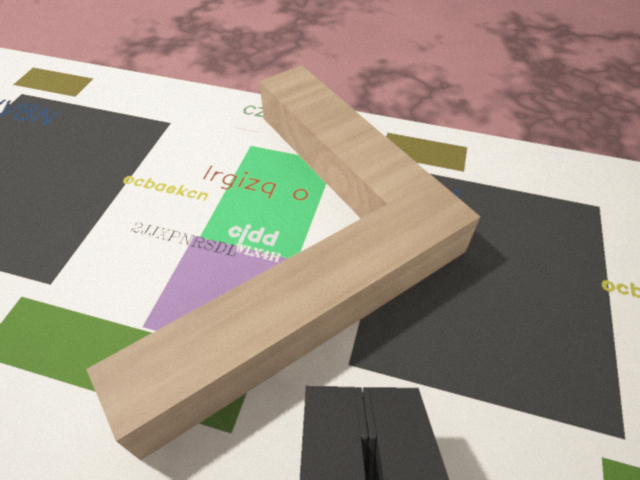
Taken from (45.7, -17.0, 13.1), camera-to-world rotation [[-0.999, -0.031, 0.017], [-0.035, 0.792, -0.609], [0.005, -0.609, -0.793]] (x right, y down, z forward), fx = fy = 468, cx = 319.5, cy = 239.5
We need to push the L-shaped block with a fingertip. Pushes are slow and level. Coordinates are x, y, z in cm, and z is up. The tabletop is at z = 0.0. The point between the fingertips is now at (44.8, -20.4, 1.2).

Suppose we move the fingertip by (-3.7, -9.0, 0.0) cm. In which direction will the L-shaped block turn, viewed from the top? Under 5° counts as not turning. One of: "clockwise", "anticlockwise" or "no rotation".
anticlockwise

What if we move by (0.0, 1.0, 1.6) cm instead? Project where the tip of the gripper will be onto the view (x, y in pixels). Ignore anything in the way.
(364, 450)

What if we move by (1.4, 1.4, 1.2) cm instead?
(298, 475)

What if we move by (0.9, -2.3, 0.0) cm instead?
(326, 338)
